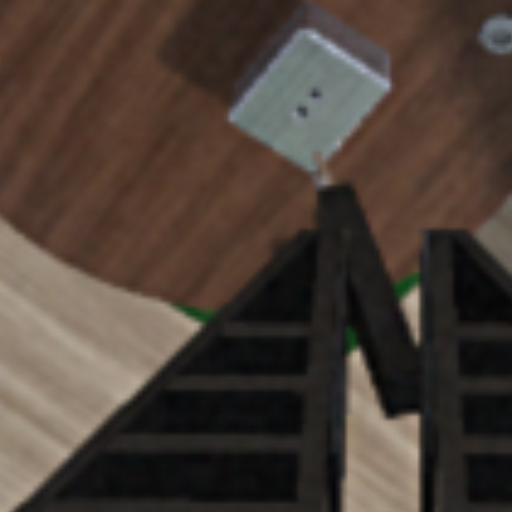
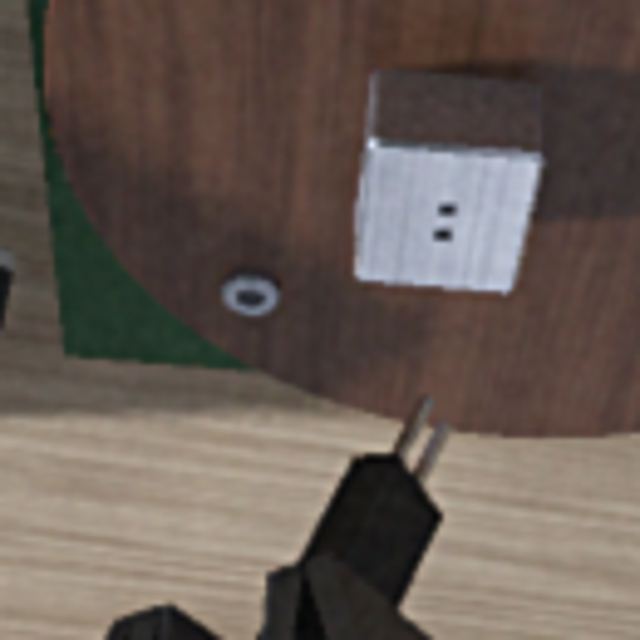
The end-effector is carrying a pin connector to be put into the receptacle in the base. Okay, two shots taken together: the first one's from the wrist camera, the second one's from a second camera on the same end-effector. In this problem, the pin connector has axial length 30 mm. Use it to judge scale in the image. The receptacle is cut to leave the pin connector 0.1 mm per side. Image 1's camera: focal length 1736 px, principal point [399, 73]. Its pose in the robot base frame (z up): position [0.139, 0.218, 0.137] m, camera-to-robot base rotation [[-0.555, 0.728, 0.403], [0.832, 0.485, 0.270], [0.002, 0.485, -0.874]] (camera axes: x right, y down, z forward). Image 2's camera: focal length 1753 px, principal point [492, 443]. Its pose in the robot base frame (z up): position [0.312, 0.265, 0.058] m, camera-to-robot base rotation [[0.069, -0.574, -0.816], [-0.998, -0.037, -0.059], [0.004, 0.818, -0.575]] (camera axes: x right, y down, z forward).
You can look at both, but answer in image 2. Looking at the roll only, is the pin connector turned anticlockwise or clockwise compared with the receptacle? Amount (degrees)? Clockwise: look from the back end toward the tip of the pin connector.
Can't tell exactly from this view: somewhere between 15° anticlockwise and 51° anticlockwise. I'd look again from closer, or from another side.

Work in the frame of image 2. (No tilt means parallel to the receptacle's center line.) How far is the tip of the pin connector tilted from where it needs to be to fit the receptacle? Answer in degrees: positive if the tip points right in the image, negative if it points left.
+21°

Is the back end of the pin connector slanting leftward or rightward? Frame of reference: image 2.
It slants leftward.

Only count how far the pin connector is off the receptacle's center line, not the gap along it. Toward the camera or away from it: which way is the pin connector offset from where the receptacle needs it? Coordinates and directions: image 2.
Away

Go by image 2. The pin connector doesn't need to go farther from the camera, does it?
No, it doesn't.

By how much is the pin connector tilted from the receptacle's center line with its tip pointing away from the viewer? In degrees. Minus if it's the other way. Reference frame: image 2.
+1
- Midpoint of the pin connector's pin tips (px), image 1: [316, 164]
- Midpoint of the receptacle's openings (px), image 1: [308, 104]
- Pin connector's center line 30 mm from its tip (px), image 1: [406, 395]
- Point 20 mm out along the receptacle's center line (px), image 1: [299, 207]
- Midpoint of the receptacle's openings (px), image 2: [445, 223]
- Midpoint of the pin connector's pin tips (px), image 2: [436, 412]
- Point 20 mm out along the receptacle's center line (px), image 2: [441, 462]
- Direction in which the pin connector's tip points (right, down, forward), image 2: [0.35, -0.75, 0.56]
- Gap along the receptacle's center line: 0.0146 m
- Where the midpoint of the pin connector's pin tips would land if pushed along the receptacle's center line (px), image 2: [439, 243]
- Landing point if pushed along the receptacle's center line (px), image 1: [321, 91]
